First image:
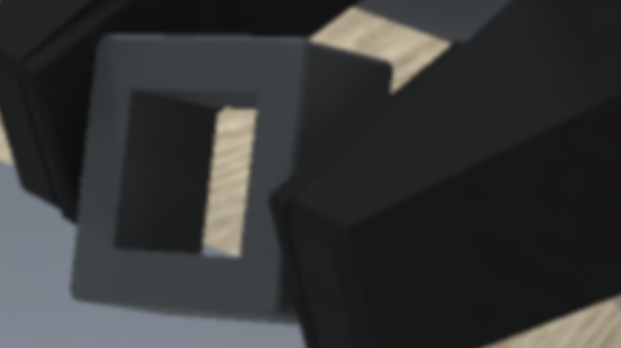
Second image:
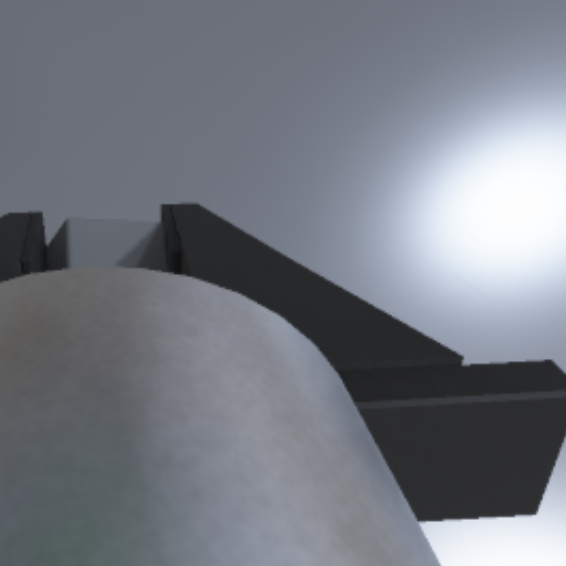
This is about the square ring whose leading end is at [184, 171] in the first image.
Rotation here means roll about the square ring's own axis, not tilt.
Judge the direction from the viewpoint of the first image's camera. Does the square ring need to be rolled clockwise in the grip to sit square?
yes
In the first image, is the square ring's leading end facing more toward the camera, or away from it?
toward
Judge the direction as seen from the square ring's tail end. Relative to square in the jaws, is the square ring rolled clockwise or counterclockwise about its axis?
clockwise
